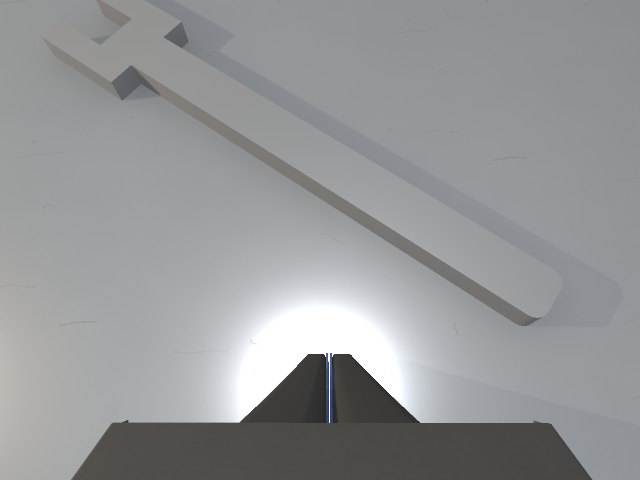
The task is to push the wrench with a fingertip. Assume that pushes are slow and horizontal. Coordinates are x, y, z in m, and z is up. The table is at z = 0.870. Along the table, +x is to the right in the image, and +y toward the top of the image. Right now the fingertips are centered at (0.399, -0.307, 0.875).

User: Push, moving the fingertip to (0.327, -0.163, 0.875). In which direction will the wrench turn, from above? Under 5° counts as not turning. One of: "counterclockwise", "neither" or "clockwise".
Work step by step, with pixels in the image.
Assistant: The push goes from (329, 372) to (163, 36).
In the image, it goes mostly up.
The center of mass is at (258, 126).
The push's line passes left of the center of mass.
Pushing up, left of the center of mass, turns it clockwise.
Answer: clockwise

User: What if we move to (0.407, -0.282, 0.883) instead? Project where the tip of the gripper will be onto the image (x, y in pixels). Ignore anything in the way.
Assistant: (352, 286)
